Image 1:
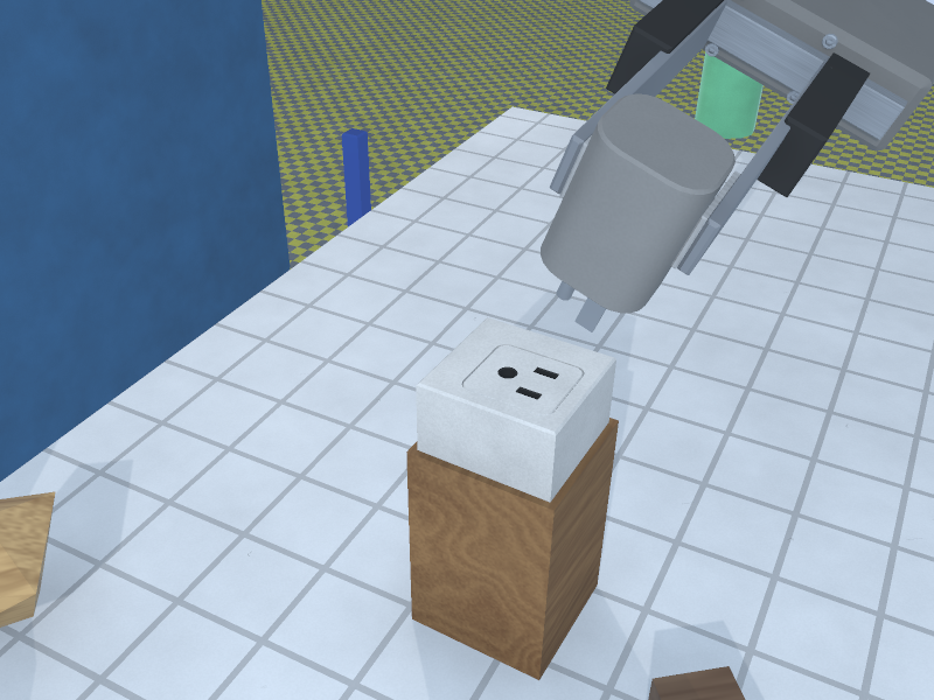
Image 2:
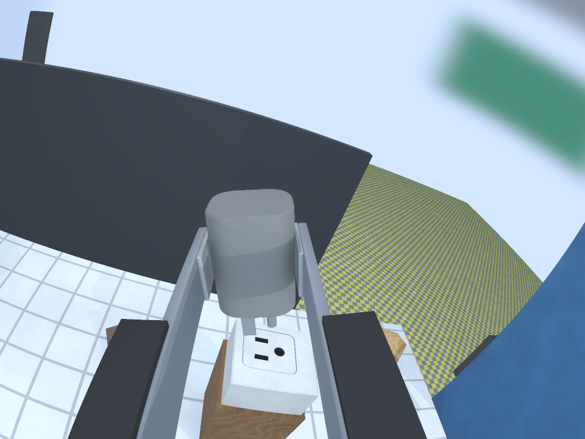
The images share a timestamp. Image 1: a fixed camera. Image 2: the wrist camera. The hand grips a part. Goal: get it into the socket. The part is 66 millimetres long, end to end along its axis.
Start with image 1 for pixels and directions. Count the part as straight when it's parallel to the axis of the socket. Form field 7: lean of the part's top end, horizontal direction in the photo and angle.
Right, 16°

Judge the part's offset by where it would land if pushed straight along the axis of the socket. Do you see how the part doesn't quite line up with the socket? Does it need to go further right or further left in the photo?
It needs to go further left.

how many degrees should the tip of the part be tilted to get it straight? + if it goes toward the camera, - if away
+15°
